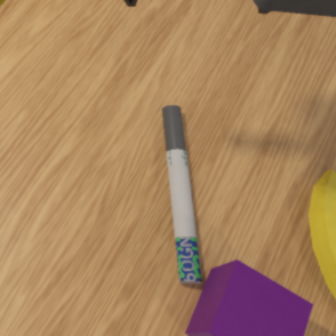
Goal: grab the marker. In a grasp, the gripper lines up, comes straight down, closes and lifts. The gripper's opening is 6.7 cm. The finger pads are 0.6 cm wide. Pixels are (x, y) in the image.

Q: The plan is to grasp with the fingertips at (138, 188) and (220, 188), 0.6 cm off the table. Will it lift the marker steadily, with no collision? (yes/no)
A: yes
